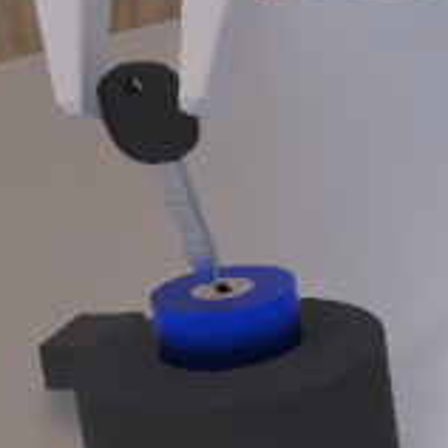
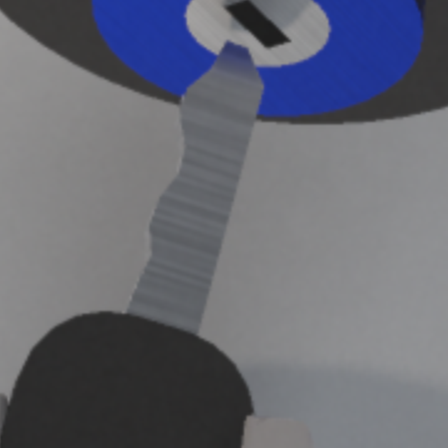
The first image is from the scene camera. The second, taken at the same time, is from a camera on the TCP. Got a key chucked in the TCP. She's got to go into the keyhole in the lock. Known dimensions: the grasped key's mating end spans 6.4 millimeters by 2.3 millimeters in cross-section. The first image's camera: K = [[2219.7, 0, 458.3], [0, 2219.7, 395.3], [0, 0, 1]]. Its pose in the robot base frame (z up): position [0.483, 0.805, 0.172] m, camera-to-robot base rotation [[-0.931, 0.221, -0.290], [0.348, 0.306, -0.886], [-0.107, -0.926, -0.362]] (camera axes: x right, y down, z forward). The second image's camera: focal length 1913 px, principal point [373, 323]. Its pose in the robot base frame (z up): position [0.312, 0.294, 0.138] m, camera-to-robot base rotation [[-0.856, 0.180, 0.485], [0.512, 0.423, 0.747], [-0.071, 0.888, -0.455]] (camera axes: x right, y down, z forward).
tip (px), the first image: [209, 281]
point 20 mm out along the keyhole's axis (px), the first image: [207, 189]

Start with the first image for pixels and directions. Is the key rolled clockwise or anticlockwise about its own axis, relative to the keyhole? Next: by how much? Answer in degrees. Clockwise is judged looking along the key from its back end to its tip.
41° anticlockwise

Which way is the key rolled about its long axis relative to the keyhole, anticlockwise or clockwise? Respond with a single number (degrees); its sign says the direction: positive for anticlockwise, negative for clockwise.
41

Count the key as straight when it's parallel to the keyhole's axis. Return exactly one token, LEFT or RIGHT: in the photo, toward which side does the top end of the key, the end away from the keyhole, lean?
LEFT
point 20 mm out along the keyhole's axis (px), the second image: [233, 224]
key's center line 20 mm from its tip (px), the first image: [176, 189]
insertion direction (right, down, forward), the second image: [0.07, -0.89, 0.45]

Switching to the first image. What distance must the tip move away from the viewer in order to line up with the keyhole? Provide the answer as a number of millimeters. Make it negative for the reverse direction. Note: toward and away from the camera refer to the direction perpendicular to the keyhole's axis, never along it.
1

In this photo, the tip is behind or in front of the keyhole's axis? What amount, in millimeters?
1 mm in front
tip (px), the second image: [233, 49]
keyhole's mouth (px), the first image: [222, 288]
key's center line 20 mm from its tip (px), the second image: [176, 259]

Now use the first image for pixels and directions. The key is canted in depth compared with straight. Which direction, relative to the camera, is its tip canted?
Away from the camera

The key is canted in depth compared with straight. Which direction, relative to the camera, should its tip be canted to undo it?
Toward the camera
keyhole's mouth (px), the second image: [257, 23]
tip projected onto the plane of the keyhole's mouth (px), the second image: [236, 31]
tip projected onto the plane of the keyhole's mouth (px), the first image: [211, 291]

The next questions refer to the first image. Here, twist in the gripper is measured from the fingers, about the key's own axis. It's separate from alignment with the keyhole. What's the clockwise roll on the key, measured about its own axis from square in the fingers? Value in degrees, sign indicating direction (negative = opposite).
14

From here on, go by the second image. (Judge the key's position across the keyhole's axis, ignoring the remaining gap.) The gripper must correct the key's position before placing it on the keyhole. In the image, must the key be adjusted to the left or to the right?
To the right

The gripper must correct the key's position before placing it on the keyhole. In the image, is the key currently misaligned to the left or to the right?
To the left
